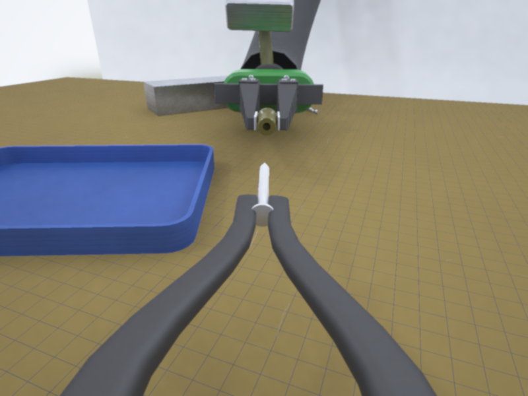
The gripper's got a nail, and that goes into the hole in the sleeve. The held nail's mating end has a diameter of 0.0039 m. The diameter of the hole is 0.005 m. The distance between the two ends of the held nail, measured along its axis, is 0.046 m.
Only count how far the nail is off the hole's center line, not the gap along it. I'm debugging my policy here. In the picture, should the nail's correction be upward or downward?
Upward

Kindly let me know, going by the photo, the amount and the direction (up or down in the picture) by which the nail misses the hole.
Down, 1.3 mm

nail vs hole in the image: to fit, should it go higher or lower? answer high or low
high

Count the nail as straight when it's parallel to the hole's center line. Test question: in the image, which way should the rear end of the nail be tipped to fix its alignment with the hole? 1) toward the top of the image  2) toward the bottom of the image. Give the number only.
1
